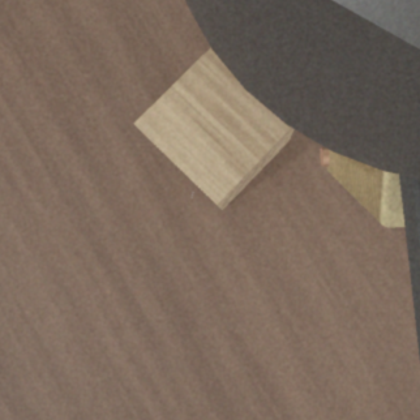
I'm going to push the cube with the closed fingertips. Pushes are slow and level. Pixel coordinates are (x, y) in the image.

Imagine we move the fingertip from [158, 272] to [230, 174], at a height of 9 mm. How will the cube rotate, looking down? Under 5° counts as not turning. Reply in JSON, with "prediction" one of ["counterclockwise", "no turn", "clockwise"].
{"prediction": "counterclockwise"}
